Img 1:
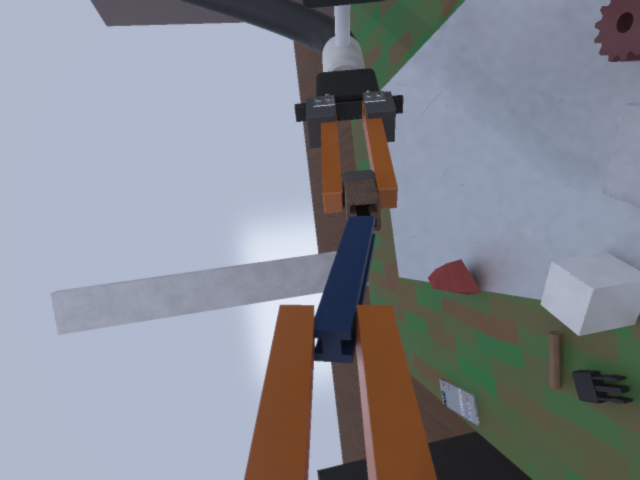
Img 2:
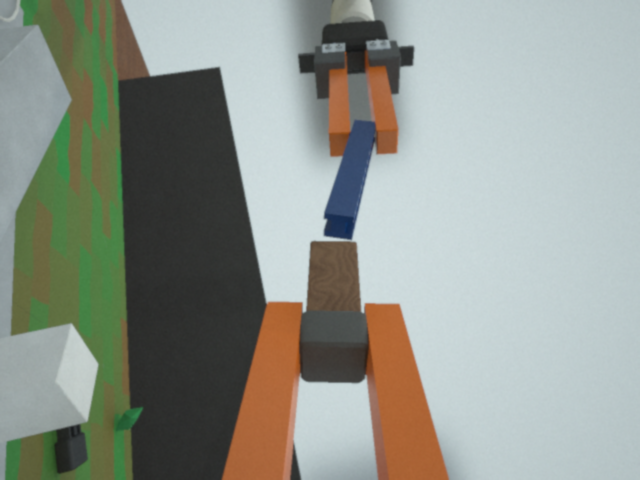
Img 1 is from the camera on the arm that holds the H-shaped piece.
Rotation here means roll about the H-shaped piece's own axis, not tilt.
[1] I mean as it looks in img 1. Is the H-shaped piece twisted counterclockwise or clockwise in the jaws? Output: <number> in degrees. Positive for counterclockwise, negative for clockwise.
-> 5
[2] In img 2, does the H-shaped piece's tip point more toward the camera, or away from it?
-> Toward
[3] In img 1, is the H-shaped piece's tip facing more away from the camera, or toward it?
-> Away
